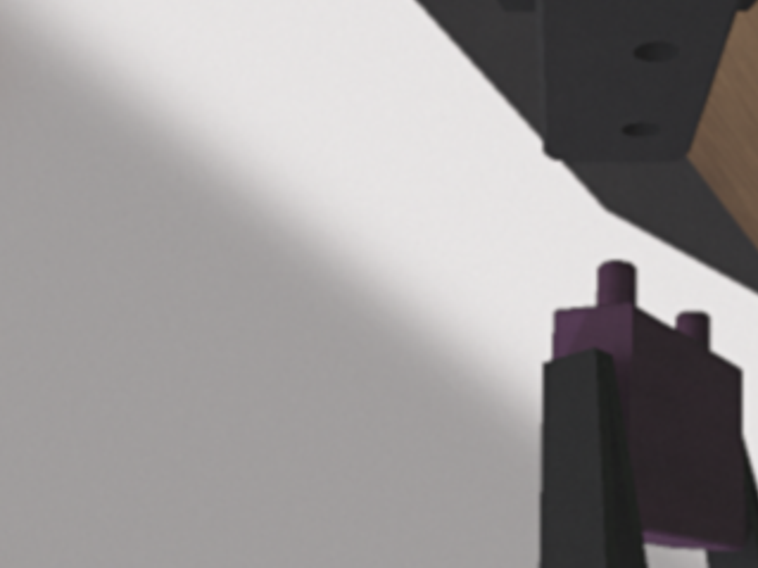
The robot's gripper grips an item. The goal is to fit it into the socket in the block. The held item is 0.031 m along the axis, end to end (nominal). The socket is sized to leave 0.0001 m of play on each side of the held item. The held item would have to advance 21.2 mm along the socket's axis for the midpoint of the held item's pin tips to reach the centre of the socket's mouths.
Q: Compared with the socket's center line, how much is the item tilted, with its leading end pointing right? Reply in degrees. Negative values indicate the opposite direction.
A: 2.2
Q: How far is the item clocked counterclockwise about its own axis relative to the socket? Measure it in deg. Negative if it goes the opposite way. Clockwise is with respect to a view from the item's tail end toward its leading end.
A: 28.2
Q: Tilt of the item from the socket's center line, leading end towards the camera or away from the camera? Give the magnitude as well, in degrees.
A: 3.4° away
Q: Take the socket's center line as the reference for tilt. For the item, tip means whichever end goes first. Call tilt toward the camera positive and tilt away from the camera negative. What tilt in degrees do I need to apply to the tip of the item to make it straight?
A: +3.4°
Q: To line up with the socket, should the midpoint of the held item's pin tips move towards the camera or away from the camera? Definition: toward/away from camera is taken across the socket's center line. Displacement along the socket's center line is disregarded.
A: Towards
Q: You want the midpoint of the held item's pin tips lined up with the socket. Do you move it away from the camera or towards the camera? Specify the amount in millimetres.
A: 13 mm towards
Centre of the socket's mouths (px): [648, 94]
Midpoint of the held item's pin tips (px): [658, 290]
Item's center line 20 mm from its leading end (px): [655, 448]
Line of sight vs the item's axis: 74.3°
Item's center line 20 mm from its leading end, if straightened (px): [661, 449]
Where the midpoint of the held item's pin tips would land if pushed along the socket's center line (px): [654, 132]
